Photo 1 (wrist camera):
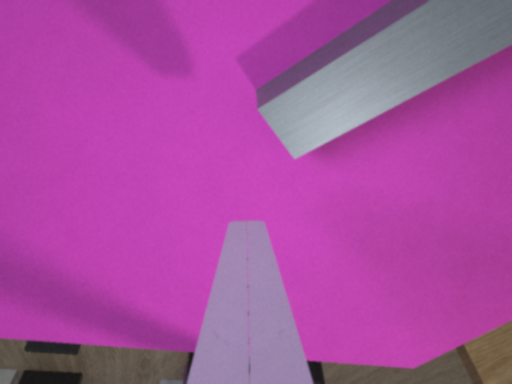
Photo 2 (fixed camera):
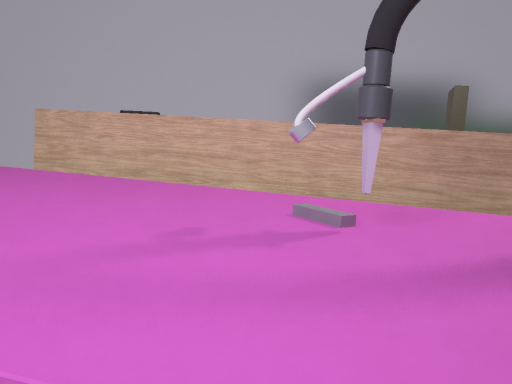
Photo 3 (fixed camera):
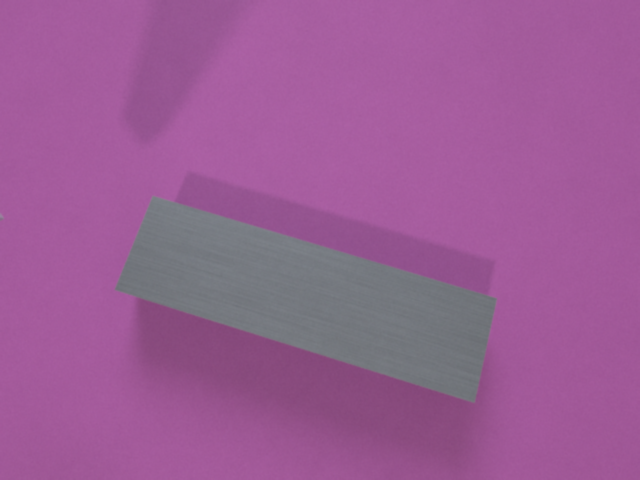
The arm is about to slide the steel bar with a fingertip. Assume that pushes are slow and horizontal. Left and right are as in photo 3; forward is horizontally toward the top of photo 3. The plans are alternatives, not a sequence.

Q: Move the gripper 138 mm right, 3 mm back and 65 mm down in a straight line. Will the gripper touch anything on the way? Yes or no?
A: Yes

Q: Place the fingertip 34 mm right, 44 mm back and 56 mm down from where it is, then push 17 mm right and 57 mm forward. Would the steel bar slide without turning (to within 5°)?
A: No.

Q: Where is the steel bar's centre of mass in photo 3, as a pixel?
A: (306, 297)

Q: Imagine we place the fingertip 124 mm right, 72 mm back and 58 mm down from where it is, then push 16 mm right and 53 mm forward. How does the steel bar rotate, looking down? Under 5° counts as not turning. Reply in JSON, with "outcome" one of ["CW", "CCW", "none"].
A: {"outcome": "CCW"}

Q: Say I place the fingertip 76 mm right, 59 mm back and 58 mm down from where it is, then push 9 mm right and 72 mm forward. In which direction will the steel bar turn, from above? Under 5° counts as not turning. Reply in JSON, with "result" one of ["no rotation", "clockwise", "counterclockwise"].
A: {"result": "clockwise"}

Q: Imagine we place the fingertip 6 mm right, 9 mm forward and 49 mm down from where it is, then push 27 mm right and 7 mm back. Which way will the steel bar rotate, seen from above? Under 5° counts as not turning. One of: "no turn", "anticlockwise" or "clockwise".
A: no turn

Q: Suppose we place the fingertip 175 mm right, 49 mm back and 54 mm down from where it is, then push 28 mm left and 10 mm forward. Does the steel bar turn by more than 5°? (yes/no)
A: no

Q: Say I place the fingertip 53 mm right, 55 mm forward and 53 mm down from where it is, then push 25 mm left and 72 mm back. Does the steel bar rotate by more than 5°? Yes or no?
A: Yes

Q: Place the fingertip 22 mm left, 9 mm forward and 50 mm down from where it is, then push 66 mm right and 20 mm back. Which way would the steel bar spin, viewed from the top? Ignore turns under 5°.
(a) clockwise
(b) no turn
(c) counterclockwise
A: b

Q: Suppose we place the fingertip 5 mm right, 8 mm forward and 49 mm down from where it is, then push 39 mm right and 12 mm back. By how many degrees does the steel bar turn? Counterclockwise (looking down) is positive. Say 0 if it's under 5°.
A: 0

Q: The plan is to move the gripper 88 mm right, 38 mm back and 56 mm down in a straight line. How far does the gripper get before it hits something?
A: About 85 mm

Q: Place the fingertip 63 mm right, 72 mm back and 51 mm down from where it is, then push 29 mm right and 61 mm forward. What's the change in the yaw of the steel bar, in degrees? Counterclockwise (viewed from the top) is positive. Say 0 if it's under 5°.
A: -25

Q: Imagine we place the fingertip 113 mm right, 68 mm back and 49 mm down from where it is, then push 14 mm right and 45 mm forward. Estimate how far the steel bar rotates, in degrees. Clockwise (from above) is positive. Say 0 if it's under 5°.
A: -25

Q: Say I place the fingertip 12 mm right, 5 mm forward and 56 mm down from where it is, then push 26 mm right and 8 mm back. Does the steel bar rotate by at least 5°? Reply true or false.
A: false
